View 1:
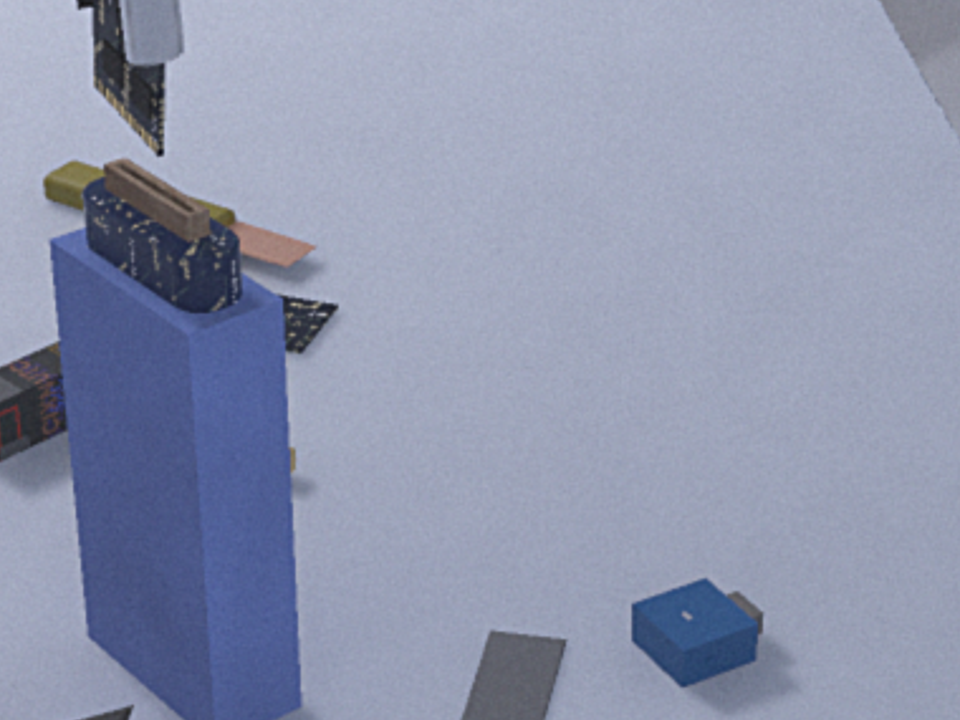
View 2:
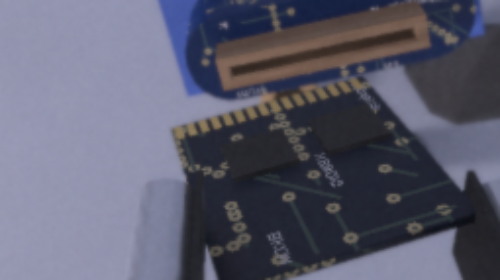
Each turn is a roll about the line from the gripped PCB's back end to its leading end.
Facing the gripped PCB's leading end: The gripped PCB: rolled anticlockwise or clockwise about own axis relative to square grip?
clockwise
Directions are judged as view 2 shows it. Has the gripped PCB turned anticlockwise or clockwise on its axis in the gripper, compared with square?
anticlockwise
